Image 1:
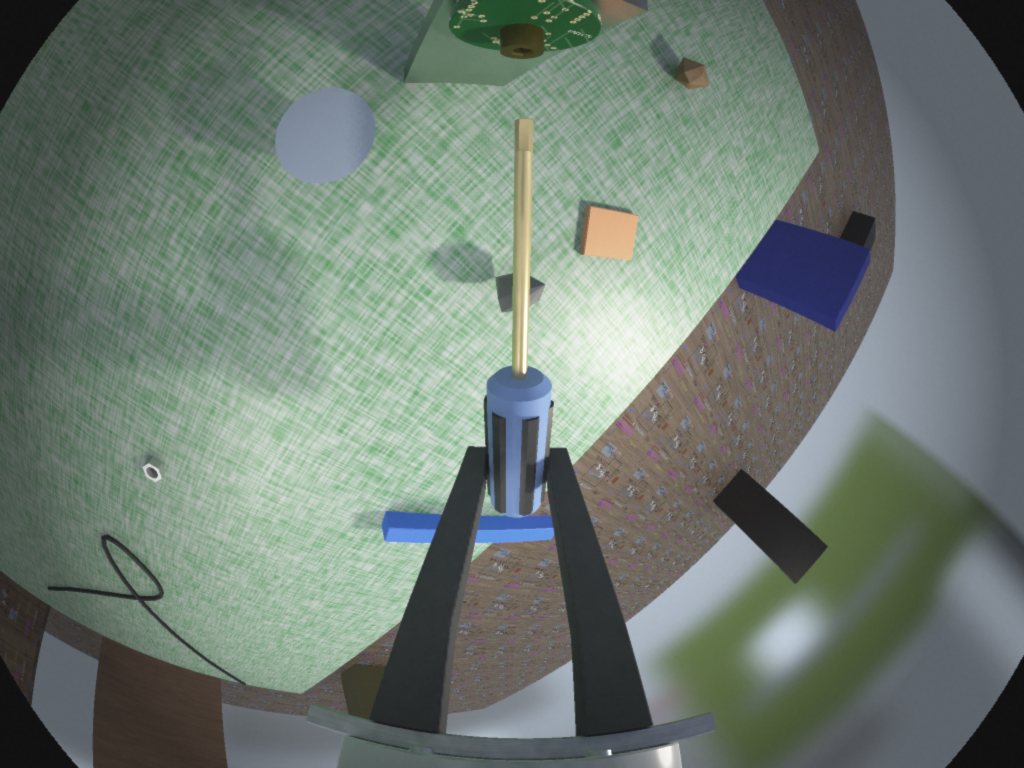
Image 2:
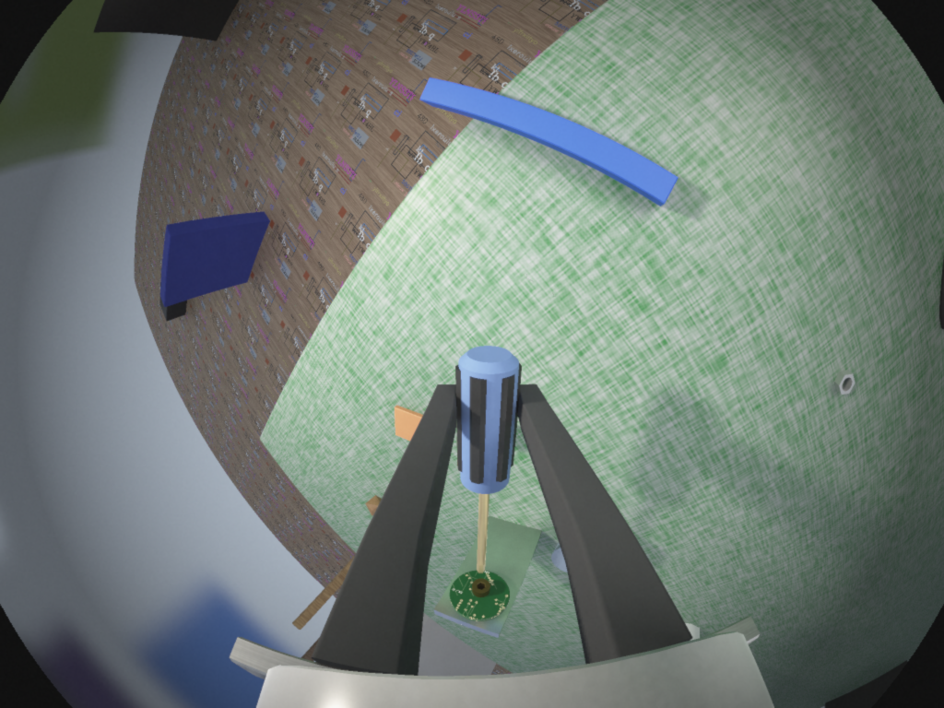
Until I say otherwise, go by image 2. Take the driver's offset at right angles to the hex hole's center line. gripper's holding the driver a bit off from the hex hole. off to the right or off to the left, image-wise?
to the left

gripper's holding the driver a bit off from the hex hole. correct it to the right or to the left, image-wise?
to the right

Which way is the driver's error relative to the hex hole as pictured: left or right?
Left
